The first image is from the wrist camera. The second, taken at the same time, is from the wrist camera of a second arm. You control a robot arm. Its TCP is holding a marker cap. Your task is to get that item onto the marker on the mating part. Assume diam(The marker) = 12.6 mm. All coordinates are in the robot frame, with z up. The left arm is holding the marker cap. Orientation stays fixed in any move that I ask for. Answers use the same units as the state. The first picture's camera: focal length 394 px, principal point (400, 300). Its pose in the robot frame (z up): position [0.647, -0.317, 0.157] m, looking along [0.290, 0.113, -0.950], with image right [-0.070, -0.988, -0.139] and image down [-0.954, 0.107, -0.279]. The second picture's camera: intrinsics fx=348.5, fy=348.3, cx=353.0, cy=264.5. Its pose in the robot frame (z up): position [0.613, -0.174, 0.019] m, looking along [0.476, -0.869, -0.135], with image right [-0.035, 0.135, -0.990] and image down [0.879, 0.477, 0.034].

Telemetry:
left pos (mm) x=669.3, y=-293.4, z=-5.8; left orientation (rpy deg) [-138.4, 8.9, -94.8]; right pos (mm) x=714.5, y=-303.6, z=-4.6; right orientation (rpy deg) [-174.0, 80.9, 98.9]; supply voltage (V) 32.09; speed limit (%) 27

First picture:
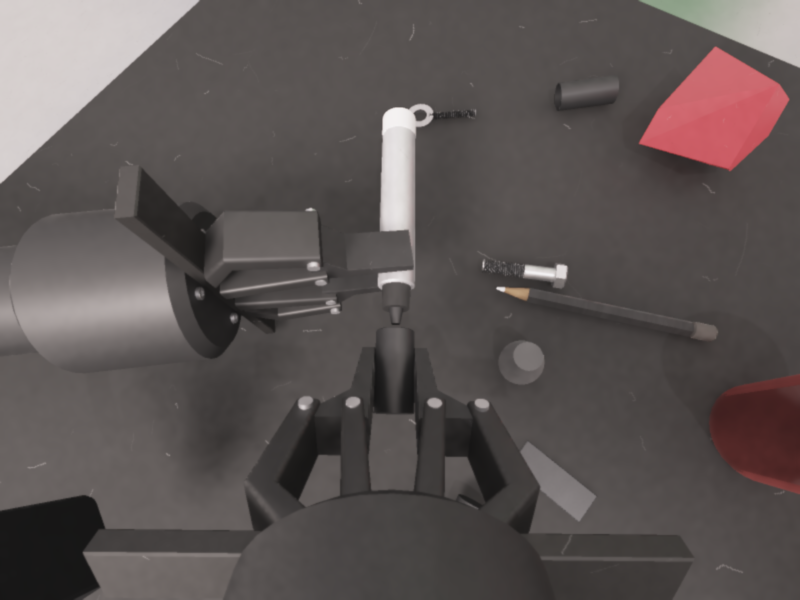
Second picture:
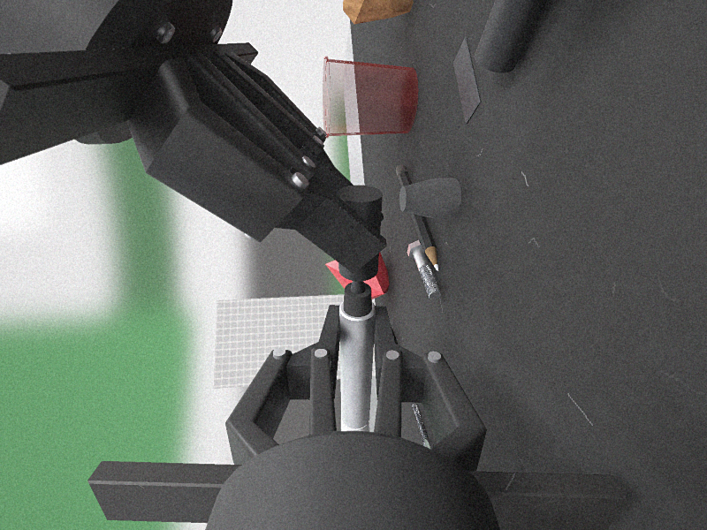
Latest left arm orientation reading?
[-138.4, 8.9, -94.8]
